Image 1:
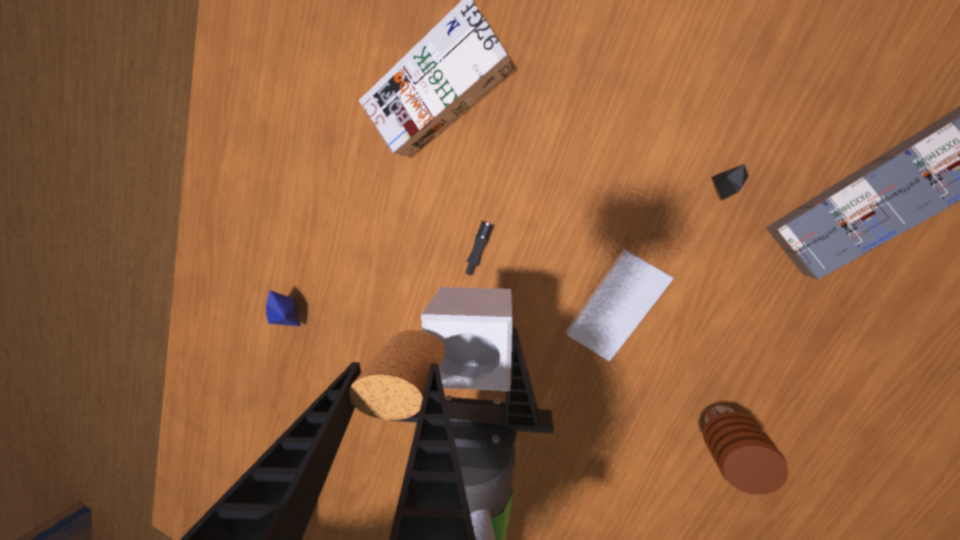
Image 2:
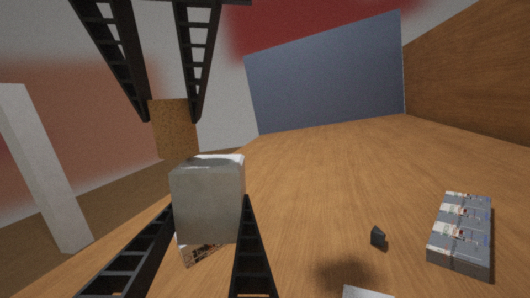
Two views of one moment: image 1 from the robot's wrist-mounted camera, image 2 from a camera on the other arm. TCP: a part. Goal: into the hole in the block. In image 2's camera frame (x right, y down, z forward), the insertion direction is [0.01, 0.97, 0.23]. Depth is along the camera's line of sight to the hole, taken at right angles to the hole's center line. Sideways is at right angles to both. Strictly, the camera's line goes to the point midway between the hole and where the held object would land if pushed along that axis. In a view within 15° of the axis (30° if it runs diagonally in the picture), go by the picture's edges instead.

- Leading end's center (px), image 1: (416, 348)
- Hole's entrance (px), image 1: (466, 357)
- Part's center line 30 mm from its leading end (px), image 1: (393, 384)
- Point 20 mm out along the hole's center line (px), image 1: (461, 378)
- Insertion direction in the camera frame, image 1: [0.07, -0.21, 0.97]
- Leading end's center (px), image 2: (179, 155)
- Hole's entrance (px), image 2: (211, 161)
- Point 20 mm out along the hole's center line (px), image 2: (209, 132)
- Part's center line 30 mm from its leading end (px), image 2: (172, 112)
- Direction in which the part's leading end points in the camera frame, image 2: [0.05, 0.96, 0.27]
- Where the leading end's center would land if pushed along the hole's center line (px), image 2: (180, 159)
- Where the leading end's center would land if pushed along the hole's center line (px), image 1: (417, 345)
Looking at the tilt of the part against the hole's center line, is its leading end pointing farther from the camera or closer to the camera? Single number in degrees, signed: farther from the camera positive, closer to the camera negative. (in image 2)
1
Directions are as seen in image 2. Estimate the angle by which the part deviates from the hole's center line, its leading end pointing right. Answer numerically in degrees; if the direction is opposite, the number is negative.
3
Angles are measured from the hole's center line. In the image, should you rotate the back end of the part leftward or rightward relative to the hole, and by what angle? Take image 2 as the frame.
Rightward, 3°
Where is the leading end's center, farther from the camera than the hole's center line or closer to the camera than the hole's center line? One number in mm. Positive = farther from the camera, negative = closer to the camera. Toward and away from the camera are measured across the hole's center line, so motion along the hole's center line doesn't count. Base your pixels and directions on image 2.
12.5
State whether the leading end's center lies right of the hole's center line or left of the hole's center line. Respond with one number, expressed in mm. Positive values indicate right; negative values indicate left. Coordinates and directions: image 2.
-20.9
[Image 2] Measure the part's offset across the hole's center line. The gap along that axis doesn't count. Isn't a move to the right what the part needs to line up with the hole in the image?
Yes
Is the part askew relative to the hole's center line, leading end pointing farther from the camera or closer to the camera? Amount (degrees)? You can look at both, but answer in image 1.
Closer, 3°
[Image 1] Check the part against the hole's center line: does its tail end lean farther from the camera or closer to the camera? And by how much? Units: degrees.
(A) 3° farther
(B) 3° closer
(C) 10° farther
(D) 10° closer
A
